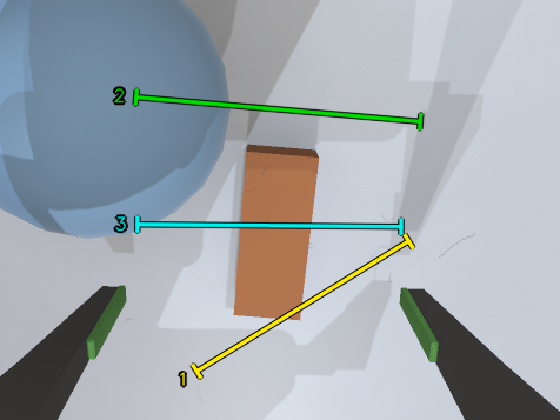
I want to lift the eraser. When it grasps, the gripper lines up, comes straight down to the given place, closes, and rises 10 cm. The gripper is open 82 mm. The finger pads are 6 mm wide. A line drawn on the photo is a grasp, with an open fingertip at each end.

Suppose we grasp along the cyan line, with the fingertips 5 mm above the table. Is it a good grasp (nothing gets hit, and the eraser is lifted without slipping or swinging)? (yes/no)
yes
